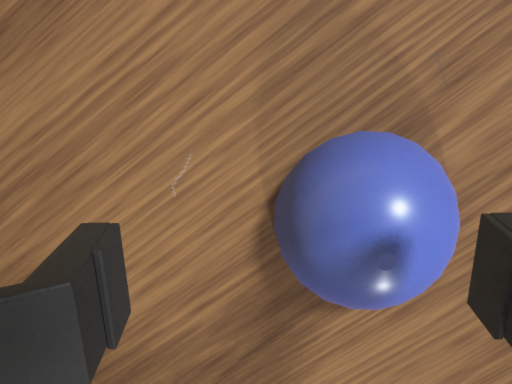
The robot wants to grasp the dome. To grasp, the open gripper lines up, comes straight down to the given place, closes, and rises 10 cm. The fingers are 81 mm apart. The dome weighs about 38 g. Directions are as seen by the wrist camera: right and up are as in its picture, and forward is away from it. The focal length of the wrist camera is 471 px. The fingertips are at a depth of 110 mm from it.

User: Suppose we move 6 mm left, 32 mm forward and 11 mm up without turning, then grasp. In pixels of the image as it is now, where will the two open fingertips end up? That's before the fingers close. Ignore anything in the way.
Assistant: (136, 214) and (404, 208)

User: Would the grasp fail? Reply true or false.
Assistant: true

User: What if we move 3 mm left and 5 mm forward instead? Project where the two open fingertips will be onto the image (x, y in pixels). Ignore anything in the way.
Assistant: (120, 264) and (452, 256)

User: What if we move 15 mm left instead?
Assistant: (59, 268) and (406, 259)
